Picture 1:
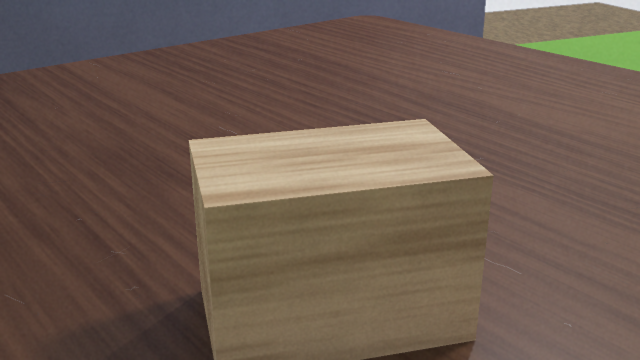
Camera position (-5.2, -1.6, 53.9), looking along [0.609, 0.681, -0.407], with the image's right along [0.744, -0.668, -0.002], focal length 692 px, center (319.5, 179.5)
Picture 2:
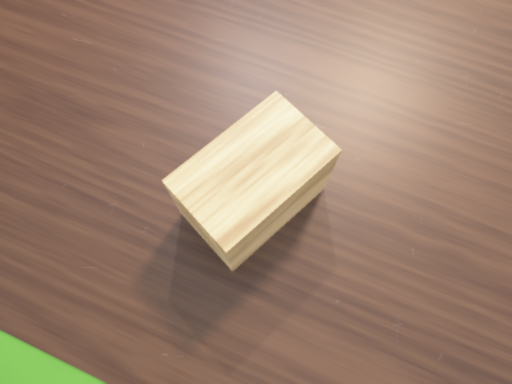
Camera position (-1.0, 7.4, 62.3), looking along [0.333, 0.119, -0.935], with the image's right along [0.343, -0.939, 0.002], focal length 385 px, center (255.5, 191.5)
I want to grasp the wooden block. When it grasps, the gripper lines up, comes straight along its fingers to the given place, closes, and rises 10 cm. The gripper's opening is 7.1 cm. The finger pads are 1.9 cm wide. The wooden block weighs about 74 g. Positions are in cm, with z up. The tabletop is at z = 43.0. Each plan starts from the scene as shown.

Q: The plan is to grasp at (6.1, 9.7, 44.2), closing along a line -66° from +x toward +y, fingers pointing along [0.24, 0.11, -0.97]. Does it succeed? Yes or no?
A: No

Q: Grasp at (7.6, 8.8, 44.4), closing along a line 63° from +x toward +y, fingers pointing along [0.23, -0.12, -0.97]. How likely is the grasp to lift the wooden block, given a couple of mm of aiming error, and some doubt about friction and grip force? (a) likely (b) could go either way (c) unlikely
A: a

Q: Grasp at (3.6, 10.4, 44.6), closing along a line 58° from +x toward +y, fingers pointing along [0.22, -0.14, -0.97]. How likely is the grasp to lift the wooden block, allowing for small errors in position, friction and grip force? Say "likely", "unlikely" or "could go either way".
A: likely

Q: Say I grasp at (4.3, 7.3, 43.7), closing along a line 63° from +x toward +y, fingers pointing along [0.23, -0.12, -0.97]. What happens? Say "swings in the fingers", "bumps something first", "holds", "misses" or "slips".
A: bumps something first

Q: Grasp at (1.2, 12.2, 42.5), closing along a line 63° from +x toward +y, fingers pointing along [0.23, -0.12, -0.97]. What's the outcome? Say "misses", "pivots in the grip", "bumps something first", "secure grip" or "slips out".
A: bumps something first

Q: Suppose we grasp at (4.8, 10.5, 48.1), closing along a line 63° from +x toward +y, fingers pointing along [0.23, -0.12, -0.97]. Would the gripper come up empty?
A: Yes.
